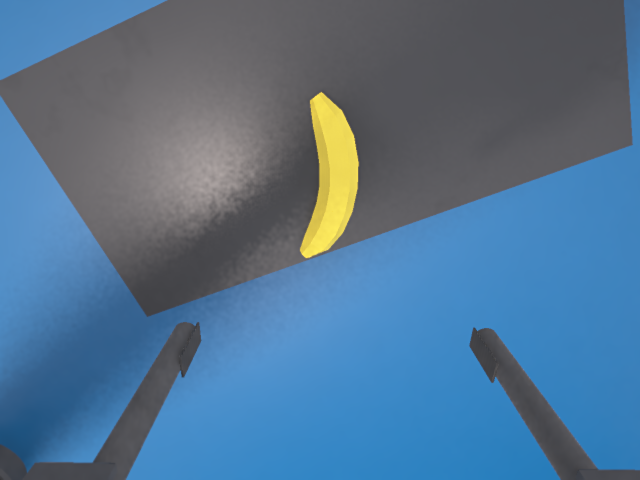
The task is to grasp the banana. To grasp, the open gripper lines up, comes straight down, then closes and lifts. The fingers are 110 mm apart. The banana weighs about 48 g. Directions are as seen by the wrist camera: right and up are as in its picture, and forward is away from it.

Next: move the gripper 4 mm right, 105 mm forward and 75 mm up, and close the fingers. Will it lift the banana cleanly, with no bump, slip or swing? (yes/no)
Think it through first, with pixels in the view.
Open fingertips: (256, 184) and (414, 188)
Their height above the table: 32 mm
Way in: clear.
Between the pads: nothing. They close 7 mm short of it.
Answer: no

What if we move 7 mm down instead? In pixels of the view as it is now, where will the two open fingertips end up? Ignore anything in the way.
(200, 348) and (470, 353)

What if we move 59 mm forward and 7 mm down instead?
(234, 318) and (427, 322)

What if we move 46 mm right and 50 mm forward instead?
(316, 308) and (517, 312)
